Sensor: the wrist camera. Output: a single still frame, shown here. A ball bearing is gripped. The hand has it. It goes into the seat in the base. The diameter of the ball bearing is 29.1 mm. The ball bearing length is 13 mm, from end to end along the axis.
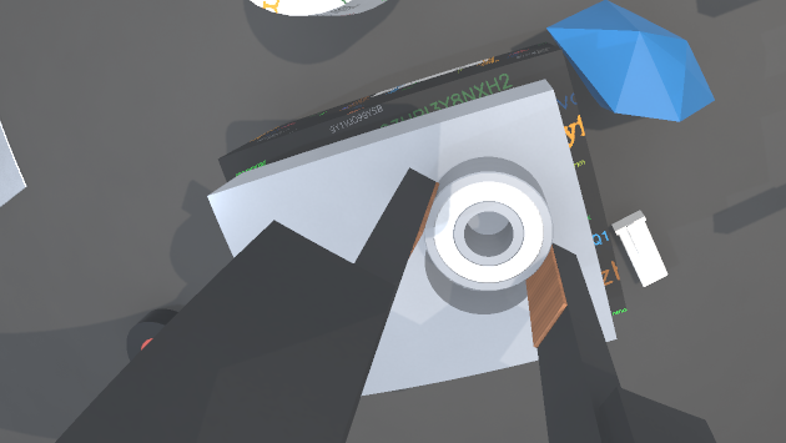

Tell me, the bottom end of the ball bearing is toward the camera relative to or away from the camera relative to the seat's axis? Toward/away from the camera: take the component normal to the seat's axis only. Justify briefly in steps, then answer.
Leading end at (487, 214), seat at (482, 265)
Gap along the axis ≈ 0.7 mm
Pushed straight in, it lands at (487, 213)
Its miss has a component of 52.1 px toward the camera
Scale that way ≈ 3.65 px/mm
Offset = 52.1 / 3.65 = 14.3 mm
Final answer: toward
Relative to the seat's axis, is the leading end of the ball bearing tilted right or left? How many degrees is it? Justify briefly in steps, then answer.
Leading end at (487, 214)
10 mm back along its center line: (488, 229)
If it were straight, that would be at (487, 229)
The difference has a component of 1.5 px right
At about 4.4 px/mm, that's 1.5 / 4.4 = 0.3 mm
Its tail end leans asin(0.3 / 10) = 2° that way, so its leading end points left
Final answer: 2 deg left
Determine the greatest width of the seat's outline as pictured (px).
116
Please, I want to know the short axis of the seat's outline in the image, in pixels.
103
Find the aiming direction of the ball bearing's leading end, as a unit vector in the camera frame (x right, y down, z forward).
[-0.02, -0.26, 0.97]
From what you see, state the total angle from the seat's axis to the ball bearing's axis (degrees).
2
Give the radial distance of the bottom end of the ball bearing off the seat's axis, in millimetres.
14.3
